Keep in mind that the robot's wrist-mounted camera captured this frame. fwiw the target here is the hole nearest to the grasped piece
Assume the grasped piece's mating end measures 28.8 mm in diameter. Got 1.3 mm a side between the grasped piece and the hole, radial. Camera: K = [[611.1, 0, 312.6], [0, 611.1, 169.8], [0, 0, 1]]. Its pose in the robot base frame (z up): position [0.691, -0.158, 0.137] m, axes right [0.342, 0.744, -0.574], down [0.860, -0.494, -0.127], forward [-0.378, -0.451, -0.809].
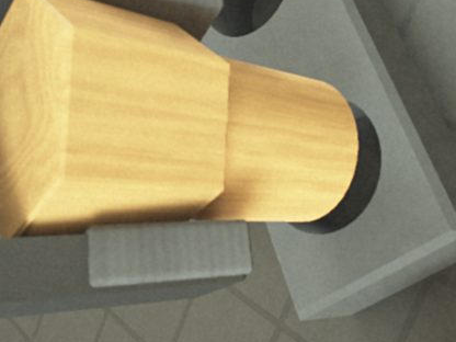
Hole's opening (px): [320, 164]

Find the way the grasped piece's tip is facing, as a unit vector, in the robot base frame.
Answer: [0.03, 0.16, -0.99]
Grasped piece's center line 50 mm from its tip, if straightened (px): [104, 97]
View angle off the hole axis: 35°
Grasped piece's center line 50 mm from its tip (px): [73, 120]
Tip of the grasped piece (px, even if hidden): [310, 151]

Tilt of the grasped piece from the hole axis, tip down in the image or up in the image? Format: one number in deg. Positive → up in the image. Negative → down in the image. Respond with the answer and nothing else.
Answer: 5

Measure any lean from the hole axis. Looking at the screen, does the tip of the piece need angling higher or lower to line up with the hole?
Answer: Lower

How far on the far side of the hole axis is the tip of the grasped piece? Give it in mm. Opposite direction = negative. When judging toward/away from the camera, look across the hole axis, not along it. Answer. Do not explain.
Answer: -5

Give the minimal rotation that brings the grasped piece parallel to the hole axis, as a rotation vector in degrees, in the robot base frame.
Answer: [-9, 2, 0]
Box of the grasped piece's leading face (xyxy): [270, 91, 356, 211]
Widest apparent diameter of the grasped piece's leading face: 120 px
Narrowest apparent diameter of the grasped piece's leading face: 85 px

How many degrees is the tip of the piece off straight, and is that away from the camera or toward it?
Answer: 8°, toward the camera

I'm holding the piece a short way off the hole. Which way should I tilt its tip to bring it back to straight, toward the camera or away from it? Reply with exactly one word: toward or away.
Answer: away
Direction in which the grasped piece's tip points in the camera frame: [0.70, 0.07, 0.71]
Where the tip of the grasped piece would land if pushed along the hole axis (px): [340, 159]
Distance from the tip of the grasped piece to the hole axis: 5 mm
